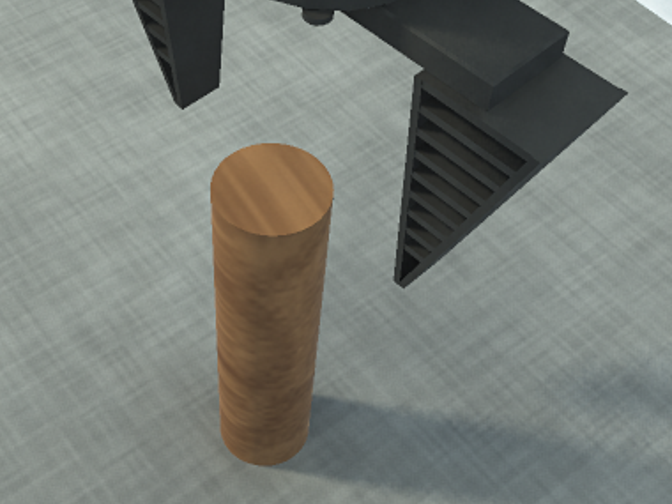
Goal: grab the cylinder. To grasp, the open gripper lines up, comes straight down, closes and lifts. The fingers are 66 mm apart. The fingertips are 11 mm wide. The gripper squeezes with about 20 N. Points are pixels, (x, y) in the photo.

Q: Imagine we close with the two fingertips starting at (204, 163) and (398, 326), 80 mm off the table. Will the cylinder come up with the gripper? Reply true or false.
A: true
